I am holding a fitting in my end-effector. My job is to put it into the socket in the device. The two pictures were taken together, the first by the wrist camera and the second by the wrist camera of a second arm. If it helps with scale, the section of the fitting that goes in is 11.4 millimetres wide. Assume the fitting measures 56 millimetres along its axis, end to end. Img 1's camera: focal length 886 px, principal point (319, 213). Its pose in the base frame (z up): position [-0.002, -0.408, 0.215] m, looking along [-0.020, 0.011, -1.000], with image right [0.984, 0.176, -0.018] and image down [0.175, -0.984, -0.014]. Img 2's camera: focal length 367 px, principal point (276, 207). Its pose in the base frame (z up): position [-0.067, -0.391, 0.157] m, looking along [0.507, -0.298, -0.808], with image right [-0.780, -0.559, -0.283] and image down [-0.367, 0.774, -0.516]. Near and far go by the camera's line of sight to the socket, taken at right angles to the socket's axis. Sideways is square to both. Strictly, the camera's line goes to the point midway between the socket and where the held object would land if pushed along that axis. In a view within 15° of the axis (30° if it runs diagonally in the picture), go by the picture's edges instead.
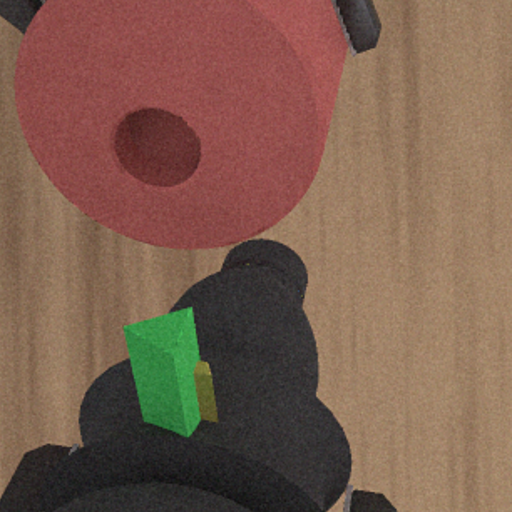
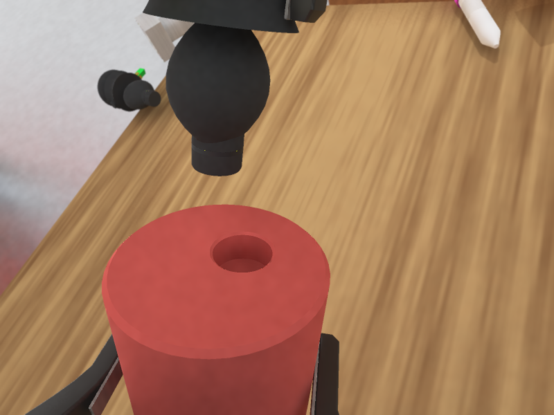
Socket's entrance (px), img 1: (156, 150)
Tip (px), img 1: (266, 271)
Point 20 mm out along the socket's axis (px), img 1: (110, 228)
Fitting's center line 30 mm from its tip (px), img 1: (213, 451)
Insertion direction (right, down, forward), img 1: [0.11, -0.51, 0.85]
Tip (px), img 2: (216, 166)
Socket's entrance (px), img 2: (242, 250)
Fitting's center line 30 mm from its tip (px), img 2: (223, 20)
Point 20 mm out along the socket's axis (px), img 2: (243, 157)
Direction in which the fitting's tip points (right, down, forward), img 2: [-0.12, 0.87, 0.48]
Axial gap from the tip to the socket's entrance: 9.0 mm
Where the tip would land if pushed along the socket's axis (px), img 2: (217, 200)
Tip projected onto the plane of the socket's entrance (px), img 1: (276, 235)

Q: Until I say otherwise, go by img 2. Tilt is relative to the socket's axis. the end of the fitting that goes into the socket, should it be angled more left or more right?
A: right

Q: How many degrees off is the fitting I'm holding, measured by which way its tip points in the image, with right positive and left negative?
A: -4°

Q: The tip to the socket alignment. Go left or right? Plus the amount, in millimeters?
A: Right, 5.2 mm

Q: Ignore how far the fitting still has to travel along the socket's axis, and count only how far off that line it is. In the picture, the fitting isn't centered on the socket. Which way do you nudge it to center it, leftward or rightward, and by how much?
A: Rightward, 5.2 mm

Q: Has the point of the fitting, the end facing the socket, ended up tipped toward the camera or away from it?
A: Toward the camera

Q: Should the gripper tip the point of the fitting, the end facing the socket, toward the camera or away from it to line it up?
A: Away from it

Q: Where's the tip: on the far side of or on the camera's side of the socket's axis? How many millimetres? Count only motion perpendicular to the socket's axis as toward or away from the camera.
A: Far side, 19.6 mm

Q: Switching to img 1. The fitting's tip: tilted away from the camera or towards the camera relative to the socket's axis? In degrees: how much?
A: Towards, 5 degrees

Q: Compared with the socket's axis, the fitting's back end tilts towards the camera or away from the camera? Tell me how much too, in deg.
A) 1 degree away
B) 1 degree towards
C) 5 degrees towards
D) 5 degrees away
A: D

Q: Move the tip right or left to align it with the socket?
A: Left

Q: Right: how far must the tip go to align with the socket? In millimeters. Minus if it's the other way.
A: -19.6
